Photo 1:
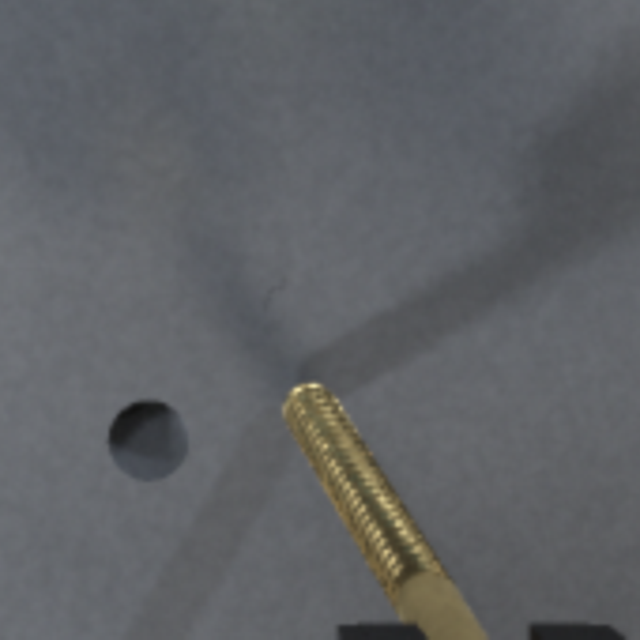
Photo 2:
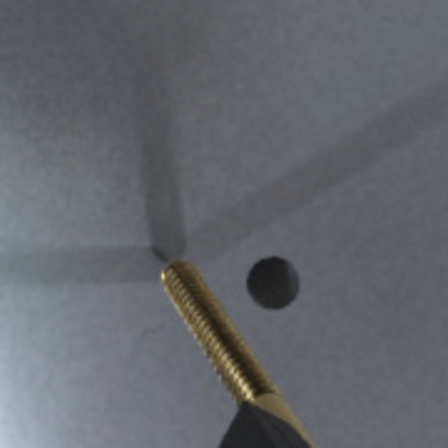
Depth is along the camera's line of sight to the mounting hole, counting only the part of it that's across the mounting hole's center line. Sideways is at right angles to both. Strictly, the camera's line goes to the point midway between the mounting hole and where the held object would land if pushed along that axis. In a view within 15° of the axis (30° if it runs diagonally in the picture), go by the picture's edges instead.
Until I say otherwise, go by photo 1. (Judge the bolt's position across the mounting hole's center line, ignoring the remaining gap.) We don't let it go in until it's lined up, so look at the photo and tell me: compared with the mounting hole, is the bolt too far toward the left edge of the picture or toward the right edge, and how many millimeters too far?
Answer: Toward the right edge, 8.3 mm
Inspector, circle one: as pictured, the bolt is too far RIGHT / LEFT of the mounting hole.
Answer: Right
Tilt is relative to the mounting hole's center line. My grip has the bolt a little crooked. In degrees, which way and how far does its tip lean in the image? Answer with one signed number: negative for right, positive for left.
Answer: -2°
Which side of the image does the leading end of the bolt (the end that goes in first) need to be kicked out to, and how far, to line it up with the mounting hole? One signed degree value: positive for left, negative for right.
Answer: 2°
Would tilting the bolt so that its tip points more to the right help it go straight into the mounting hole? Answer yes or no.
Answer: no
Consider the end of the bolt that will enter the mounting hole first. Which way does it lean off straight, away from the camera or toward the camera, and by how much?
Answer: Away from the camera, 3°
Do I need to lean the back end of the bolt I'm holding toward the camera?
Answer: No.
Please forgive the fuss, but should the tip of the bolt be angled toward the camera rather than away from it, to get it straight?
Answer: Yes
